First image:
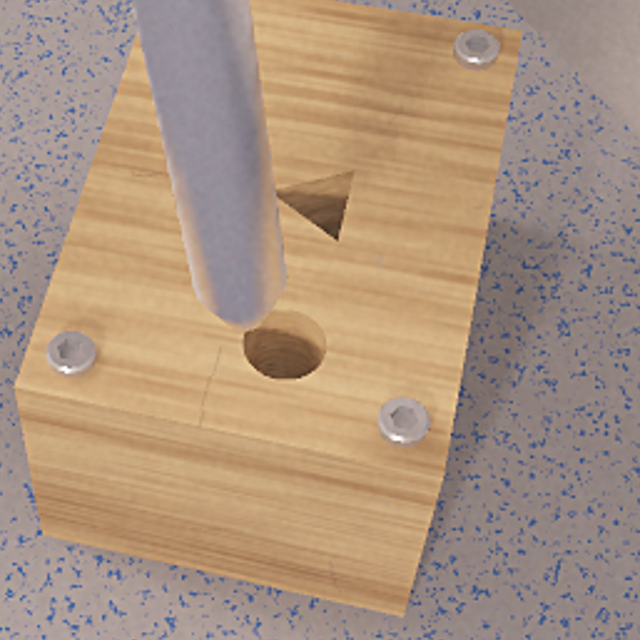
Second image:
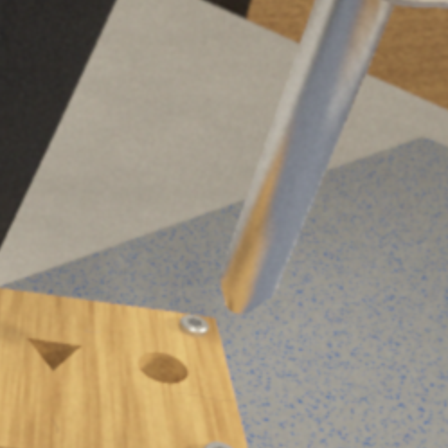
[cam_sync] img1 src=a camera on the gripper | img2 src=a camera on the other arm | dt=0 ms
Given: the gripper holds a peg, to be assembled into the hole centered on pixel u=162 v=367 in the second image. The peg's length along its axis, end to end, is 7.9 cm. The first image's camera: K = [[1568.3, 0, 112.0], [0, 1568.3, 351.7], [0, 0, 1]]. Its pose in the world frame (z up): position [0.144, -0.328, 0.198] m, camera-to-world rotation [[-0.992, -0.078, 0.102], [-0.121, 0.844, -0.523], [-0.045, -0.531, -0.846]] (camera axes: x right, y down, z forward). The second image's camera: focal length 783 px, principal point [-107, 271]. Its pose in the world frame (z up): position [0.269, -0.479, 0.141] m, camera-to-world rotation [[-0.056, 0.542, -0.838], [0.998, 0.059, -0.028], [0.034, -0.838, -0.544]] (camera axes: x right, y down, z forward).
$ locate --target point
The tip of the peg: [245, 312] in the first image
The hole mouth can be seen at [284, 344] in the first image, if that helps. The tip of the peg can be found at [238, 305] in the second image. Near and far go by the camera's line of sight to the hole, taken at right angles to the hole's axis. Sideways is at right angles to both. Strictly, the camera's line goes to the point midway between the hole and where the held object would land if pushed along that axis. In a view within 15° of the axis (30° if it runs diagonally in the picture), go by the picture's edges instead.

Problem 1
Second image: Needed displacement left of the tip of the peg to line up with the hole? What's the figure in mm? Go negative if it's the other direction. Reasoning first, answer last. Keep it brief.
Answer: Tip at [238, 305], hole at [162, 367]
Gap along the axis ≈ 19.3 mm
Pushed straight in, it lands at [211, 384]
Its miss has a component of 52.1 px right
Scale that way ≈ 5.37 px/mm
Offset = 52.1 / 5.37 = 9.7 mm
=> 9.7
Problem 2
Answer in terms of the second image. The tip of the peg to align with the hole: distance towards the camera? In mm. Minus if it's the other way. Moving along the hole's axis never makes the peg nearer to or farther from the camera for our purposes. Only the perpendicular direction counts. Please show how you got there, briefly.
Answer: The second image: tip at [238, 305], hole at [162, 367]
The first image: tip at [245, 312], hole at [284, 344]
Let g be the gap along the axis, d the offset away from the second image's camera, and s the offset to the right in the second image
s ≈ 9.7 mm
In the second image it looks 15.0 mm out along the axis: 0.8 g + 0.6 d - 0.02 s = 15.0
In the first image it looks -4.3 mm across the axis (right is positive): 0.92 d - 0.4 s = -4.3
Solving: g = 19.3 mm, d = -0.5 mm
=> -0.5
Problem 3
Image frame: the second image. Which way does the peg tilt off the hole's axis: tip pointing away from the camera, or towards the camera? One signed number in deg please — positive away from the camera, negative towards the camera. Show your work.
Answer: If it were straight, the peg would be seen about 59° from end-on
It's seen about 51° from end-on
Its top leans 59 - 51 = 8° towards the camera, so its tip points away from the camera
=> 8
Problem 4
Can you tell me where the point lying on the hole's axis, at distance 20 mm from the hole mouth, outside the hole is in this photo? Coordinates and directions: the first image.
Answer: [293, 244]
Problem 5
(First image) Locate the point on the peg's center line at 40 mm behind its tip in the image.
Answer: [197, 35]
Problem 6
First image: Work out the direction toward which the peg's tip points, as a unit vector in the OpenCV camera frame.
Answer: [0.17, 0.56, 0.81]
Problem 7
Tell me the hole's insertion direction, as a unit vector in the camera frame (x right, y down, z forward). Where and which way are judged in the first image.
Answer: [0.05, 0.53, 0.85]
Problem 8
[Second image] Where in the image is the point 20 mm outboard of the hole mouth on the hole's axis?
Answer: [186, 285]
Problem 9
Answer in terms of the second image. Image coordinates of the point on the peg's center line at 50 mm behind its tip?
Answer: [336, 49]
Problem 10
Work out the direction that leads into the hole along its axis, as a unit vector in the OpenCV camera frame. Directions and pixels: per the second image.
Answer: [-0.03, 0.84, 0.54]
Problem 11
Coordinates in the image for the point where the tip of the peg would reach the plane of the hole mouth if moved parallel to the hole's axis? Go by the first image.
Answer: [241, 404]
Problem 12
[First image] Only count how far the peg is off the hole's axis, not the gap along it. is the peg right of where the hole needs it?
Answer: no
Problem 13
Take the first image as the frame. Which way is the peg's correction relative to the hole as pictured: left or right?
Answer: Right
